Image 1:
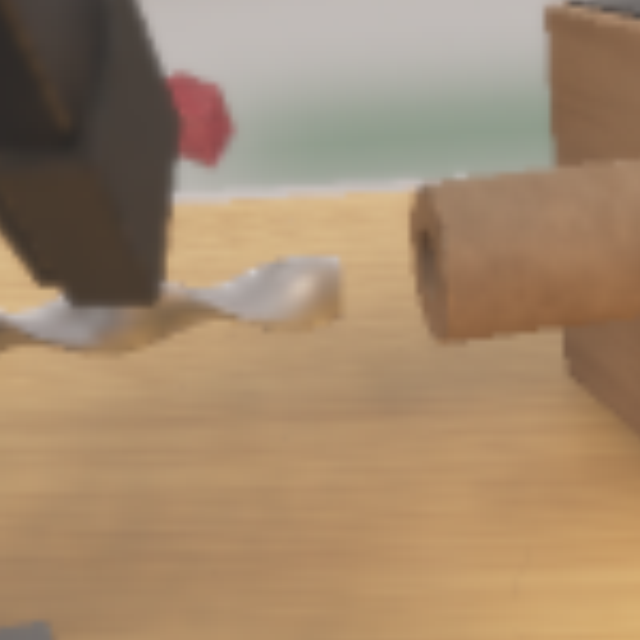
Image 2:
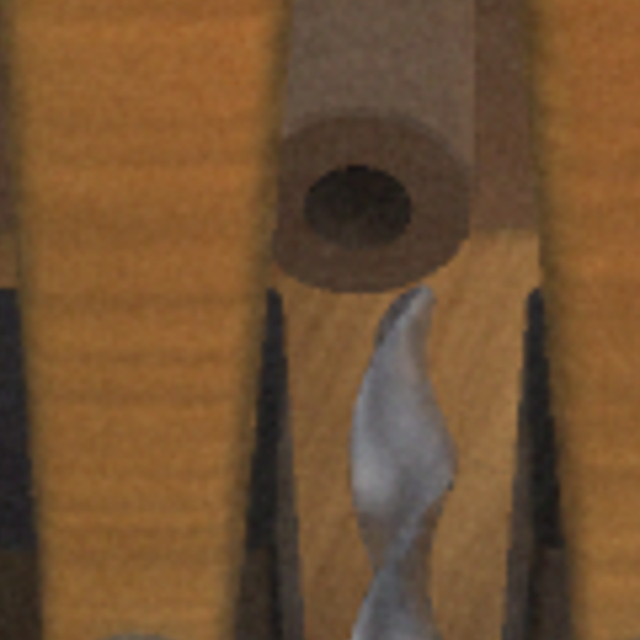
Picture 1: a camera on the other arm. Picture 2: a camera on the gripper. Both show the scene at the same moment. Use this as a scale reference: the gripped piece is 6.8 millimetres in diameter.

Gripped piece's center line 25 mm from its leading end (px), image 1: [65, 323]
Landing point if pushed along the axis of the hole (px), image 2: [404, 214]
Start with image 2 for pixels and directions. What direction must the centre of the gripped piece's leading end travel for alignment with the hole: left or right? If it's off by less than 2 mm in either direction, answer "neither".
Left
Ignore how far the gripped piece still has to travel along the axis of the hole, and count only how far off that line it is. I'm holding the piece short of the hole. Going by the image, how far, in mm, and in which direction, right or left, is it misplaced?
3 mm, right
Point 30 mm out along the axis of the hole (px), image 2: [352, 593]
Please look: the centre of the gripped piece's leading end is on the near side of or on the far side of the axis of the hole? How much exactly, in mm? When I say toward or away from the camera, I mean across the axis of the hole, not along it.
0 mm
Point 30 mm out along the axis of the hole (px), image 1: [107, 305]
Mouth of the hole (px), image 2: [357, 209]
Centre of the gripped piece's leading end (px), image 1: [339, 287]
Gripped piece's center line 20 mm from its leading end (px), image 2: [403, 584]
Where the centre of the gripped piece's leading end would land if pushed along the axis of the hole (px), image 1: [436, 275]
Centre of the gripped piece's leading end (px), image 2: [404, 323]
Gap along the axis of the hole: 9 mm
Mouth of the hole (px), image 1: [428, 264]
